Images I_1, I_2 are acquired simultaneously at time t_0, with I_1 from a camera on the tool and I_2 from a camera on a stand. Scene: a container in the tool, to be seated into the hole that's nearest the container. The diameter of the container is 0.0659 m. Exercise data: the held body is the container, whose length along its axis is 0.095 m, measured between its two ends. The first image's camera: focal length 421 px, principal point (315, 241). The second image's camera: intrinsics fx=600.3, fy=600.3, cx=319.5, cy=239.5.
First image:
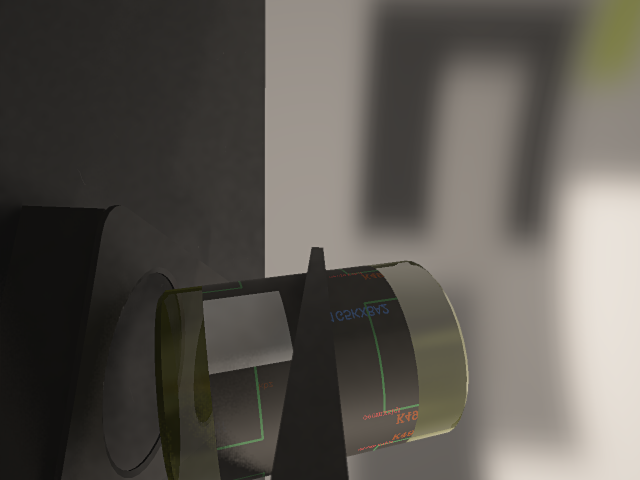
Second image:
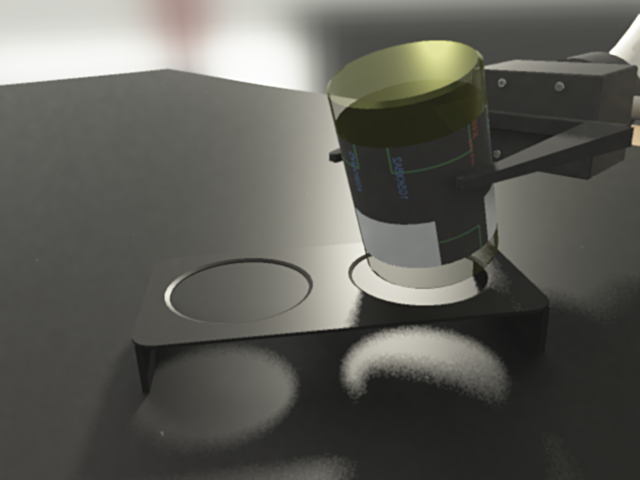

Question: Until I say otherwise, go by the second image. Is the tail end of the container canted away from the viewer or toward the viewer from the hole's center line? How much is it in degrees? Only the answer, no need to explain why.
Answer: toward, 14.7°
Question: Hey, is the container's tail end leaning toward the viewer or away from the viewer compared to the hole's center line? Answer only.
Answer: toward
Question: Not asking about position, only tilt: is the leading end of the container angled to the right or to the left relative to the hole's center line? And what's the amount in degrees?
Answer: right, 8.9°
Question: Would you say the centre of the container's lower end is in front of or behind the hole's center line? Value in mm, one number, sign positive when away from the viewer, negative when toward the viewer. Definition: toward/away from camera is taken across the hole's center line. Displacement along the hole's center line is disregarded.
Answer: +8.5
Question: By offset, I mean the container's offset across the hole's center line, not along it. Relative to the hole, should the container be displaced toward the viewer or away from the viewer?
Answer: Toward the viewer
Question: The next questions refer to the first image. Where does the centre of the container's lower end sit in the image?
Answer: (169, 387)
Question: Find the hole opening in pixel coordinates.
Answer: (153, 365)
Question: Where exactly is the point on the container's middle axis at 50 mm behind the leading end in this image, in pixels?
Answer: (311, 362)
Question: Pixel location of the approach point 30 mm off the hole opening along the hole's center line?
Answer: (235, 369)
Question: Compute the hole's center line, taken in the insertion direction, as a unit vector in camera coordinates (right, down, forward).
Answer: [-1.00, -0.04, 0.01]
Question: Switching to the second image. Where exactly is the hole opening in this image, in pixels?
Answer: (419, 271)
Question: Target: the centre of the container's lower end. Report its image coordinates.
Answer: (431, 248)
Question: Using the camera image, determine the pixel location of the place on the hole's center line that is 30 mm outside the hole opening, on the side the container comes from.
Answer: (420, 215)
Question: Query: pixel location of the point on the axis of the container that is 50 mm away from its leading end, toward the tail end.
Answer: (417, 162)
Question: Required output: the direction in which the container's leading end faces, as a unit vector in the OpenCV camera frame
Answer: [0.23, 0.80, 0.56]
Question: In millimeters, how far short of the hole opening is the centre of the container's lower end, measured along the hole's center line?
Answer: 9.3 mm
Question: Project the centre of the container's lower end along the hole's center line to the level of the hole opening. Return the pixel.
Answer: (430, 265)
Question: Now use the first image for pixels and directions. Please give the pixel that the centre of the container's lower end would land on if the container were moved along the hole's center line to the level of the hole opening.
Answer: (141, 386)
